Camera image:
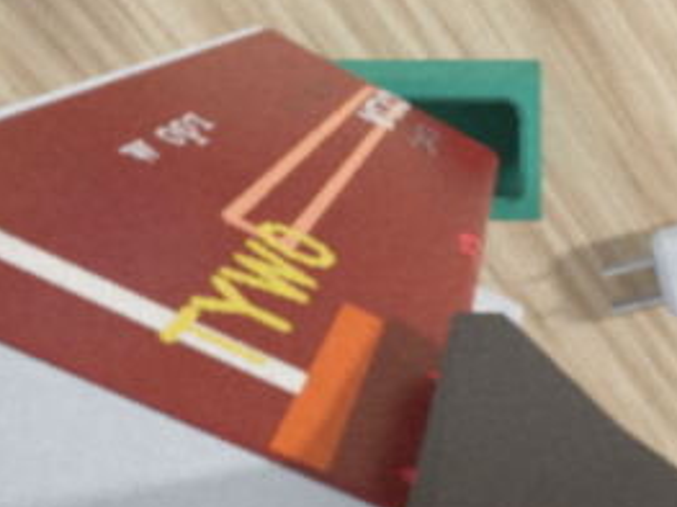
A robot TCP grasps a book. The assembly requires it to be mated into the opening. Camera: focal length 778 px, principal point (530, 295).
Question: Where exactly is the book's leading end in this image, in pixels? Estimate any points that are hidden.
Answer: (366, 133)
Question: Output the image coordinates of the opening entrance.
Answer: (389, 153)
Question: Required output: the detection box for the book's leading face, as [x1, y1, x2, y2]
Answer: [227, 24, 501, 230]
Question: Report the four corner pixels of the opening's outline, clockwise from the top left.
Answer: (252, 103), (519, 103), (519, 200), (266, 200)
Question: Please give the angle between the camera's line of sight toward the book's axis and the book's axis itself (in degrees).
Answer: 18
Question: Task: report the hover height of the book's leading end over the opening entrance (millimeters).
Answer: 4
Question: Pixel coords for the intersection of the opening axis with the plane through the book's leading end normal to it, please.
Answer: (386, 157)
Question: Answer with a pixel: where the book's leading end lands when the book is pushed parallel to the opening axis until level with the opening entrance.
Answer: (369, 129)
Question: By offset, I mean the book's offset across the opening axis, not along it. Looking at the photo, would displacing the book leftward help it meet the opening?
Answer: No
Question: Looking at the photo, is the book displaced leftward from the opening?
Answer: Yes
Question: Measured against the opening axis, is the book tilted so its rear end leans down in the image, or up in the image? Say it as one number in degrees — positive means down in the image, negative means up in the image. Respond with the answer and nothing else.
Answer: +1
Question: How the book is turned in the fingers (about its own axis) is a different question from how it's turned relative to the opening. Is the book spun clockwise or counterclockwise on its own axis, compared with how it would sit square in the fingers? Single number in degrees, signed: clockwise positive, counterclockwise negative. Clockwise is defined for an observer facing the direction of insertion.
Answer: +30
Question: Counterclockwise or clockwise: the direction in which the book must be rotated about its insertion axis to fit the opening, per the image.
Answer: counterclockwise
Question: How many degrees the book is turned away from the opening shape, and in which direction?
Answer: 30° clockwise
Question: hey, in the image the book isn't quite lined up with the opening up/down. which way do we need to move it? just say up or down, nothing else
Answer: down
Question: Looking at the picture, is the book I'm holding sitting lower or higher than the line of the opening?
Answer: higher
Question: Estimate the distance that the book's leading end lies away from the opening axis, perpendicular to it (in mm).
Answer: 7
